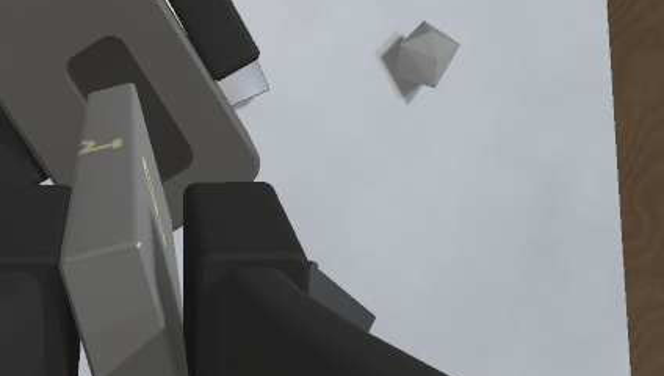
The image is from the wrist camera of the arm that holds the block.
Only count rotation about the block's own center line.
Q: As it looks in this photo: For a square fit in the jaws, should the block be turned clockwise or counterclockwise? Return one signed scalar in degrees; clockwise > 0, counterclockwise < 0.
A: 14
